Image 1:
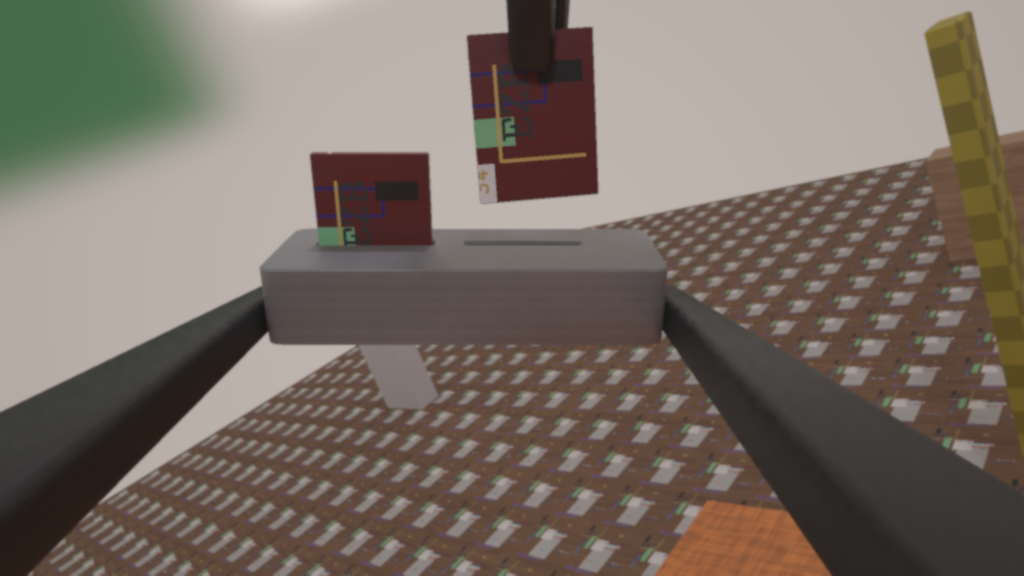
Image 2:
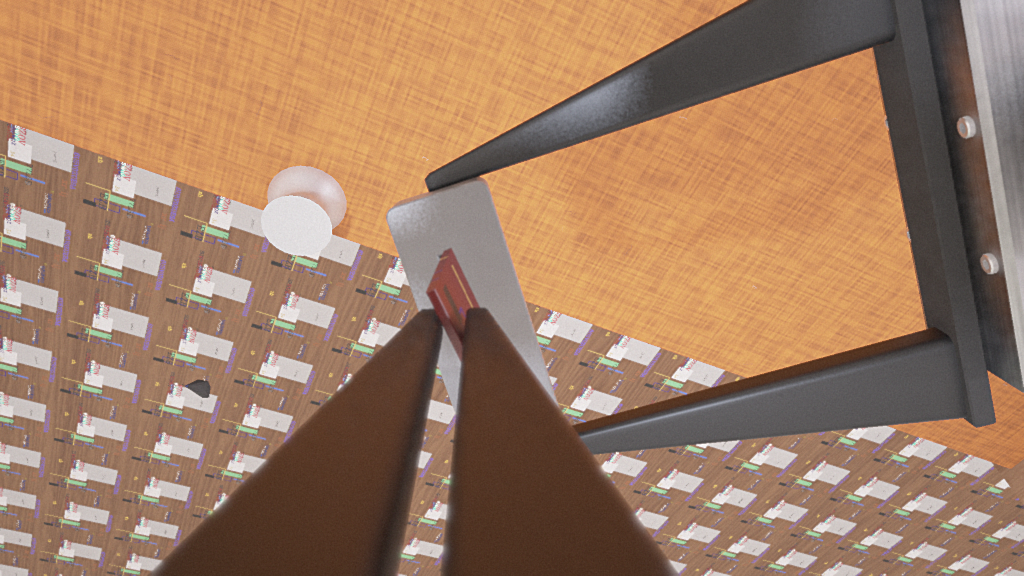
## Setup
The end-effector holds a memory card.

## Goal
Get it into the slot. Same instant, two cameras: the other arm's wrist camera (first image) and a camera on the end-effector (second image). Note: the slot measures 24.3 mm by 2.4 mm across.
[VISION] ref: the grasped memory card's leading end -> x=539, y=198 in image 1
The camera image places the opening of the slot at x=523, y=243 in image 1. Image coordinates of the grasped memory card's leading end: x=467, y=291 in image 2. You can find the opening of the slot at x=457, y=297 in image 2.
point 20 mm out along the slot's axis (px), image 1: x=523, y=149
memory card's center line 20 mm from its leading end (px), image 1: x=533, y=96
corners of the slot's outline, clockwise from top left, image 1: x=466, y=241, x=579, y=241, x=580, y=244, x=465, y=244
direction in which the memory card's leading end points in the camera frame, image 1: [0.07, 0.96, 0.28]
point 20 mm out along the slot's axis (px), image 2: x=454, y=317
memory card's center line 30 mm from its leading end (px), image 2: x=456, y=336
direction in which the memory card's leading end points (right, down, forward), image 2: [0.02, -0.32, 0.95]
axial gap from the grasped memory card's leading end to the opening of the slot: 10.8 mm
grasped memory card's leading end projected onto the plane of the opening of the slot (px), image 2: x=468, y=281
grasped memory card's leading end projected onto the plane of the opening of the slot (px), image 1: x=538, y=249
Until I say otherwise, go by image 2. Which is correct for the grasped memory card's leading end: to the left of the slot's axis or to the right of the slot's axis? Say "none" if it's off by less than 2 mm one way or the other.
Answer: right
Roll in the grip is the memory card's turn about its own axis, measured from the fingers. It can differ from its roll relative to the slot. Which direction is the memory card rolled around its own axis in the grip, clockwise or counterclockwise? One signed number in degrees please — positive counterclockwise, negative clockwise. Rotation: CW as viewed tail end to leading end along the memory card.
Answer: 23
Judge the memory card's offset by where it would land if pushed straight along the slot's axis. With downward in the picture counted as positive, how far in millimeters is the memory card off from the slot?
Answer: -4.3 mm
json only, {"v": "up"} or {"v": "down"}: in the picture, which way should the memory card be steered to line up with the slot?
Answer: {"v": "down"}
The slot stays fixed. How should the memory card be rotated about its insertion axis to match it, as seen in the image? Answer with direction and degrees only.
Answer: clockwise 6 degrees
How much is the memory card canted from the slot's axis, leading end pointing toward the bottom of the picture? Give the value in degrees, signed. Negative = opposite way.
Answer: -5
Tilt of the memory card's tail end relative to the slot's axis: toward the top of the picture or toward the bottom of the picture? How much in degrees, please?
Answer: down, 5 degrees
